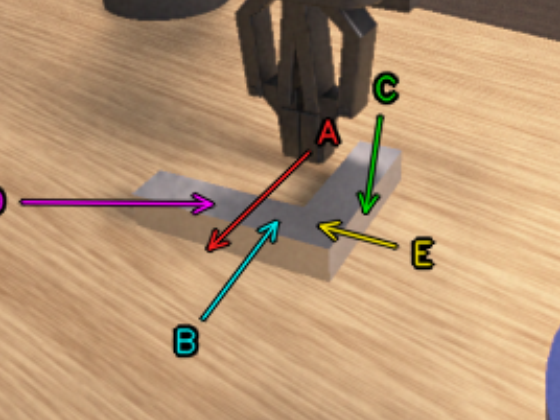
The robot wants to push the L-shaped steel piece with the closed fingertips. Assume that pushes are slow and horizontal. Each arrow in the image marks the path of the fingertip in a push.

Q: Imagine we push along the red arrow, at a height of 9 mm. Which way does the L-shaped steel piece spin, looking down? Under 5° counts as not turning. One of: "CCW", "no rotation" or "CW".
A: CCW
